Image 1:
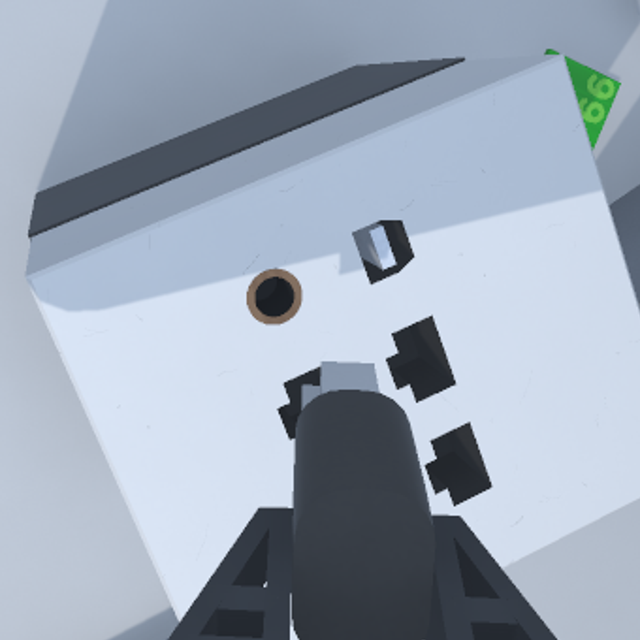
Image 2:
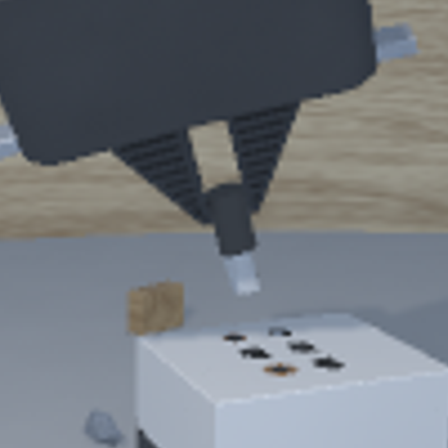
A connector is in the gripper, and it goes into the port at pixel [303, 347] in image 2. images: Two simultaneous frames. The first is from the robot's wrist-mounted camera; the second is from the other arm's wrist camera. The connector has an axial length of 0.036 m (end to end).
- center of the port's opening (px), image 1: (424, 359)
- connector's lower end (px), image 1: (345, 404)
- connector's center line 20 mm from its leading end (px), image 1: (353, 487)
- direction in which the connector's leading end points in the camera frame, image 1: [0.04, -0.23, 0.97]
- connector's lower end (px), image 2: (248, 287)
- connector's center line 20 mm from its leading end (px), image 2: (235, 233)
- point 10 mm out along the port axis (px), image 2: (304, 319)
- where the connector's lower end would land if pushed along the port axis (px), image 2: (247, 345)
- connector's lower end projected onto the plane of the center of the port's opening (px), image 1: (301, 356)
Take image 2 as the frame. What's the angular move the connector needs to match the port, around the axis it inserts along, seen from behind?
22 degrees counterclockwise
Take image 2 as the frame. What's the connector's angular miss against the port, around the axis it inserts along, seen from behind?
22 degrees clockwise
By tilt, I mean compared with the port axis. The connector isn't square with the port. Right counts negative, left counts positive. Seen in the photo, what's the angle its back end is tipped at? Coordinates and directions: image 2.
15°
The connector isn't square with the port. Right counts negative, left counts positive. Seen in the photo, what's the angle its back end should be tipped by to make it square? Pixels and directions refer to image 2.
-15°
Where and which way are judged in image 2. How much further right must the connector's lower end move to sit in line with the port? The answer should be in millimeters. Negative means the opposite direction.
+20
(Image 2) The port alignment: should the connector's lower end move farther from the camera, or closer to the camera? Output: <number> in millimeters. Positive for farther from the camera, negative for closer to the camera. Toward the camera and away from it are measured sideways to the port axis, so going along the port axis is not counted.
0
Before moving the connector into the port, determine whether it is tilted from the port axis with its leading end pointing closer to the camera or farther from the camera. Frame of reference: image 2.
farther
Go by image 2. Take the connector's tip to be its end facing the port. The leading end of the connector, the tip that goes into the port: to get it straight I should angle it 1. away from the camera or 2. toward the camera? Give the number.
2
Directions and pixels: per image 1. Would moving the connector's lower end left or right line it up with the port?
right
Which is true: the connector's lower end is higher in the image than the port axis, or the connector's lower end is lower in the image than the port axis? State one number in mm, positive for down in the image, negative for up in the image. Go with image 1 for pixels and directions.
-2
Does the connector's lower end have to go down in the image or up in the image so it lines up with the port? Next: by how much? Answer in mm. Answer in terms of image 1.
2 mm down
